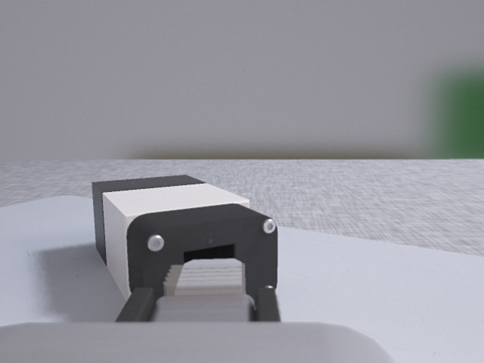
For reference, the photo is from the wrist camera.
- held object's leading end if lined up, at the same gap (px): (220, 263)
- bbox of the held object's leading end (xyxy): [193, 258, 234, 268]
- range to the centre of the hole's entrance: 18.4 cm
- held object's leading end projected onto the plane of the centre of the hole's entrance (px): (204, 255)
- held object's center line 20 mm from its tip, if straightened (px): (236, 281)
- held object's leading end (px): (214, 263)
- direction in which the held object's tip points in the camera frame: [0.00, -0.18, 0.98]
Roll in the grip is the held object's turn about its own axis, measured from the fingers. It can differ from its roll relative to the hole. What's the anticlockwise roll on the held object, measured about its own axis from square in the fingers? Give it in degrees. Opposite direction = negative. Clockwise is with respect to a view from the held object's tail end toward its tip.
+1.6
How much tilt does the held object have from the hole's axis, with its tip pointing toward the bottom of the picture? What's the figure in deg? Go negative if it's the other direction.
-1.1
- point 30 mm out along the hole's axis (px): (242, 280)
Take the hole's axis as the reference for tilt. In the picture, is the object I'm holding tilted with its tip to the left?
No
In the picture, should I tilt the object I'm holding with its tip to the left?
Yes
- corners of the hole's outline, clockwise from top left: (184, 253), (234, 244), (234, 258), (184, 267)
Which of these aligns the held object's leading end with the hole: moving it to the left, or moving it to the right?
right
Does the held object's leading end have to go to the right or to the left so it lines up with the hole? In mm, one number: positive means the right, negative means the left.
+2.8
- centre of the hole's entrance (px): (210, 255)
